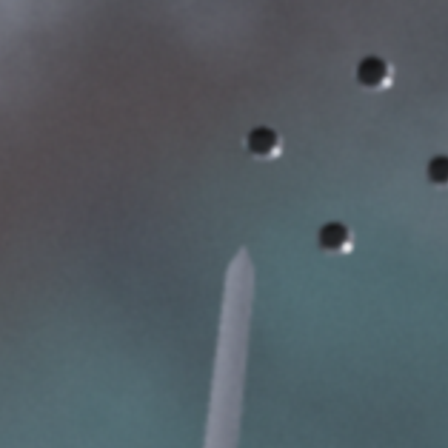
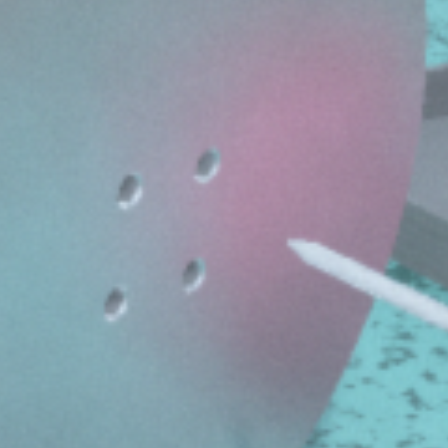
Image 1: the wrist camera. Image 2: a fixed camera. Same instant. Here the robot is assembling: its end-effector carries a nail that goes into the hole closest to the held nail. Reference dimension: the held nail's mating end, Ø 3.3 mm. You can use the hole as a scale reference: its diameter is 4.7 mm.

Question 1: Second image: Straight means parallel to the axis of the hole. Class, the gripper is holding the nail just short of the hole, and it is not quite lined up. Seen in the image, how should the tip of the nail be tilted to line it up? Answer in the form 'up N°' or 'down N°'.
down 3°
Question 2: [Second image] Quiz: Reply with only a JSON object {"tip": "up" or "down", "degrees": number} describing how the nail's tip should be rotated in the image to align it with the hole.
{"tip": "down", "degrees": 3}
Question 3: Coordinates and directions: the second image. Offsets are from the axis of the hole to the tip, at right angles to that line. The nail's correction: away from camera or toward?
Away from the camera.
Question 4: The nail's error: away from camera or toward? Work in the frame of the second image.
Toward the camera.
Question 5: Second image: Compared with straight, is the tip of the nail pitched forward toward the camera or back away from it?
The tip is pitched back away from the camera.
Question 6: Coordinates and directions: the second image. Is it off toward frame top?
Yes
